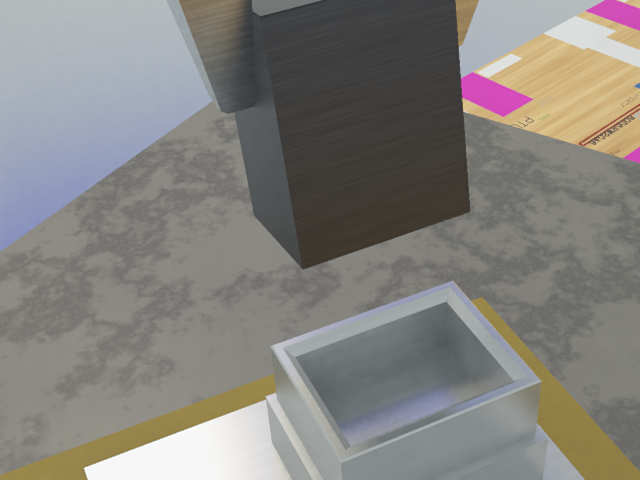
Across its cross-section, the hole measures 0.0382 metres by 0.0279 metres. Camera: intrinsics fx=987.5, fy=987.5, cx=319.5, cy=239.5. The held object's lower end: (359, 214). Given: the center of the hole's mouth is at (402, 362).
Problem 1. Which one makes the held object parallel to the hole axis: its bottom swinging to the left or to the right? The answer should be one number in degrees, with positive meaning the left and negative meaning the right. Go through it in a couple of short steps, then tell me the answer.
Bottom at (359, 214)
30 mm back along its center line: (341, 79)
If it were straight, that would be at (354, 89)
The difference has a component of 13.6 px to the left
At about 5.22 px/mm, that's 13.6 / 5.22 = 2.6 mm
Its tail end leans asin(2.6 / 30) = 5° that way, so its bottom points to the right
Answer: 5
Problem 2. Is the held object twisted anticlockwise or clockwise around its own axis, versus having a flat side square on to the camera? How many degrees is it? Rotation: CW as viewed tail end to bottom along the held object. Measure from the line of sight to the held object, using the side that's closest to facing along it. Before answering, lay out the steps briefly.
Across its bottom, its midline runs from (277, 242) to (437, 188)
Square to the camera, that would run from (271, 226) to (448, 203)
So it's rolled about 22° anticlockwise
Answer: Anticlockwise, 22°
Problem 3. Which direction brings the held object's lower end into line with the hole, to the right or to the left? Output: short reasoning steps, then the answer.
Bottom at (359, 214), hole at (402, 362)
Gap along the axis ≈ 28.1 mm
Pushed straight in, it lands at (363, 313)
Its miss has a component of 37.7 px to the left
Scale that way ≈ 4.56 px/mm
Offset = 37.7 / 4.56 = 8.3 mm
Answer: Right
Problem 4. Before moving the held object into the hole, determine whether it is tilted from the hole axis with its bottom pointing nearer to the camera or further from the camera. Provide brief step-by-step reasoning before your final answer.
If it were straight, the held object would be seen about 53° from end-on
It's seen about 62° from end-on
Its tail end leans 62 - 53 = 9° further from the camera, so its bottom points nearer to the camera
Answer: Nearer
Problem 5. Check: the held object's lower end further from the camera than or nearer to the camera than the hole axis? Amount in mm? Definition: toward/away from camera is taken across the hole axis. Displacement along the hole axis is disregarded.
Further, 15.3 mm
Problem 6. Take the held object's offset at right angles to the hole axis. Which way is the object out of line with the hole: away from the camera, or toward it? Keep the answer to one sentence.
It is out of line away from the camera.
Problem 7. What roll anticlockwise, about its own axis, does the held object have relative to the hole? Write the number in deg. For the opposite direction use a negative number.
0
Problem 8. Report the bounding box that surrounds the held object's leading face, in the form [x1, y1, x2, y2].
[254, 167, 470, 270]
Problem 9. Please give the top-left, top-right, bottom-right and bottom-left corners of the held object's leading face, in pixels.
(254, 216), (407, 167), (470, 212), (302, 270)
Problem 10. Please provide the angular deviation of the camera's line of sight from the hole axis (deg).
44°
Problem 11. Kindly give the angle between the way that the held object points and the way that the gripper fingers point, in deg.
10°
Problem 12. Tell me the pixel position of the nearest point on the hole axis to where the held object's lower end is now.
(401, 261)
